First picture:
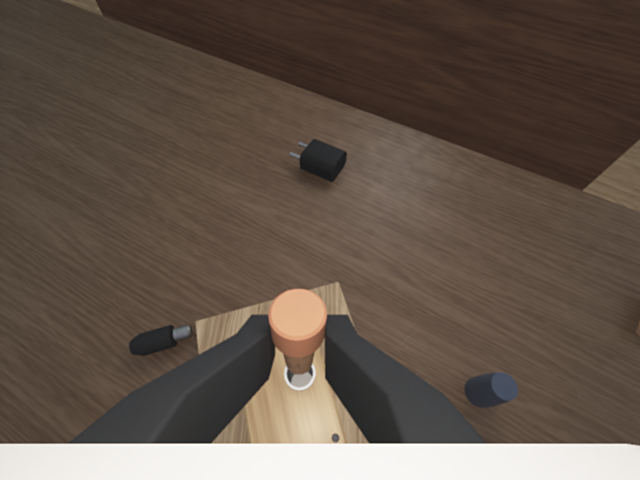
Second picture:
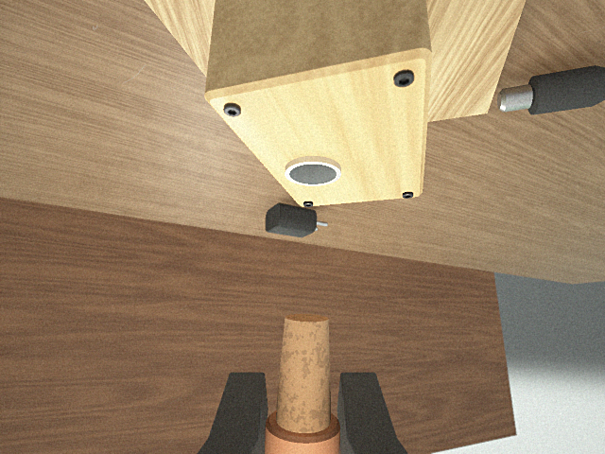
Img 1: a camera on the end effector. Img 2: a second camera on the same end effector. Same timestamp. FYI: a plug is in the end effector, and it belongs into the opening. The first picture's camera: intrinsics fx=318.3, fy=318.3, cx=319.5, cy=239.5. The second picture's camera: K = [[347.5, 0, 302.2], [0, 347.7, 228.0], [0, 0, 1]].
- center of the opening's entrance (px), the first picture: (299, 373)
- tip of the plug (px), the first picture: (299, 361)
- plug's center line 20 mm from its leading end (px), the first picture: (298, 341)
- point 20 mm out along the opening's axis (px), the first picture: (298, 367)
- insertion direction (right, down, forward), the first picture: [-0.02, 0.51, 0.86]
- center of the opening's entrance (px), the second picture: (312, 174)
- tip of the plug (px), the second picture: (306, 317)
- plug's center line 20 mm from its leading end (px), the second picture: (304, 390)
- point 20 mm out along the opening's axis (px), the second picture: (312, 234)
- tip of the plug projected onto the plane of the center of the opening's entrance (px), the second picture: (308, 172)
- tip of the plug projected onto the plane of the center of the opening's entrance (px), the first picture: (302, 375)
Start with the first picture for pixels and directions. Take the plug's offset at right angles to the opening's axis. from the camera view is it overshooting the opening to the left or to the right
to the right
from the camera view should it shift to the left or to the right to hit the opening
to the left
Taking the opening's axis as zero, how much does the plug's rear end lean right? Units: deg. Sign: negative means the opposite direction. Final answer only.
1
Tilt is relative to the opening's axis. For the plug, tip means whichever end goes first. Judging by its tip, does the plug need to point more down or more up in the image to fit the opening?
up
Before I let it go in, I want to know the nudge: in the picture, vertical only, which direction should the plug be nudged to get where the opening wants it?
Up
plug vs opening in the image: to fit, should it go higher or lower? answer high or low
high
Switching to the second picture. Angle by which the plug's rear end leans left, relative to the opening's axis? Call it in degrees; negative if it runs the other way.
1
